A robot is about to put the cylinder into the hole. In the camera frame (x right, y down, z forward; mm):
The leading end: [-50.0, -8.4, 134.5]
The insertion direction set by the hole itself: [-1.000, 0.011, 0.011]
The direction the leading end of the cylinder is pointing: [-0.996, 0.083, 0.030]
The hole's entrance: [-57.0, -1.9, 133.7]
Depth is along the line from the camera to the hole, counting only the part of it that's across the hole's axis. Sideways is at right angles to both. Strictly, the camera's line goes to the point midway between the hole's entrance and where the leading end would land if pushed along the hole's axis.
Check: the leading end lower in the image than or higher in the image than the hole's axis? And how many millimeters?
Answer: higher, 6 mm
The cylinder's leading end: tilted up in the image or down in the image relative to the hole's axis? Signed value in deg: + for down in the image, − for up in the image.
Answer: 4
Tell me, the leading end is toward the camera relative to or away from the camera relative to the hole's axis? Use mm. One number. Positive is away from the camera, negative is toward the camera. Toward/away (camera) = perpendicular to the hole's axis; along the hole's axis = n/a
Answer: 1
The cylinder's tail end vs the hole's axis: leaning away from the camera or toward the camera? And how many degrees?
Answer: toward, 1 degree
